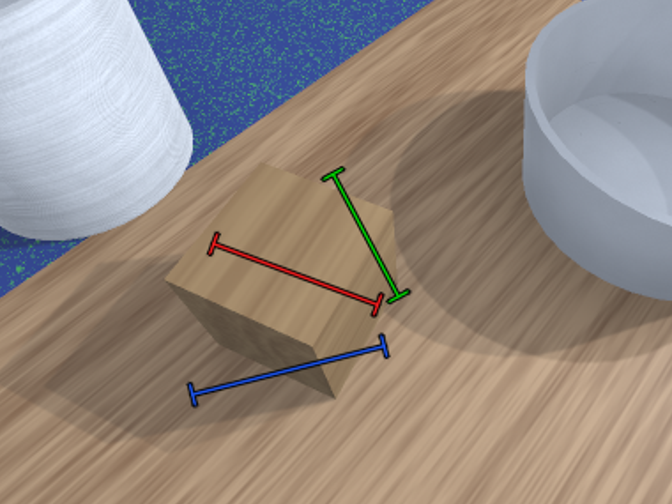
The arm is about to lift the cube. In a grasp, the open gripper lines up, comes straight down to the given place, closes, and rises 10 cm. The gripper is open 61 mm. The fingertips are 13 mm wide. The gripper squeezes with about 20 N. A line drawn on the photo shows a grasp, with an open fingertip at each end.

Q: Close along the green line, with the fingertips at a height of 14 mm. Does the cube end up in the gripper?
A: No.
